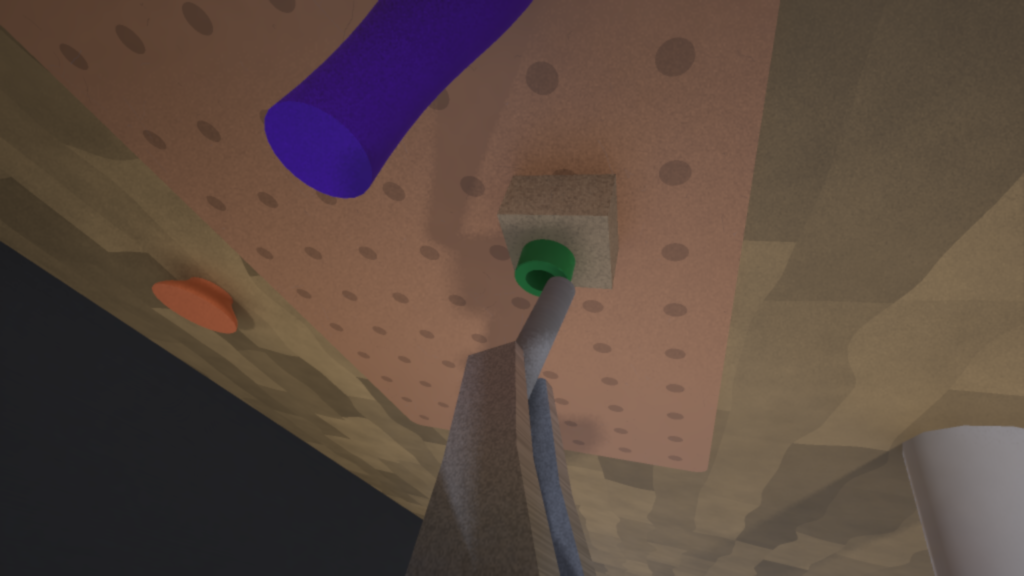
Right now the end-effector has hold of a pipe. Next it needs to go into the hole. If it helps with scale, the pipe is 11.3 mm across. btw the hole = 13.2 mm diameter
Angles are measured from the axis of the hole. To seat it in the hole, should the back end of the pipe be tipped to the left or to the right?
right
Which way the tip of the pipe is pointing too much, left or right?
It points too much to the right.
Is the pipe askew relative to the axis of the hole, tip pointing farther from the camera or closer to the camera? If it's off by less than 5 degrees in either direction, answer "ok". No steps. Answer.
farther
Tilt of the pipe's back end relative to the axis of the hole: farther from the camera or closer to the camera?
closer
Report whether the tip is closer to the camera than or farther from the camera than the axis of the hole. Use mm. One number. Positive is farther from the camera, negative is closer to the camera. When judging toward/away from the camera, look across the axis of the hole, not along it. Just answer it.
-5.8
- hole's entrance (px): (541, 280)
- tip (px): (560, 288)
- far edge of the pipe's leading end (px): (557, 299)
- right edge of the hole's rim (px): (557, 285)
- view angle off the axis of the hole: 52 degrees
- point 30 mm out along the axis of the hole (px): (523, 345)
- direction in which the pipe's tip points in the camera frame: [0.37, -0.60, 0.71]
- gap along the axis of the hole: 5.8 mm
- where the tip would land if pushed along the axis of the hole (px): (563, 277)
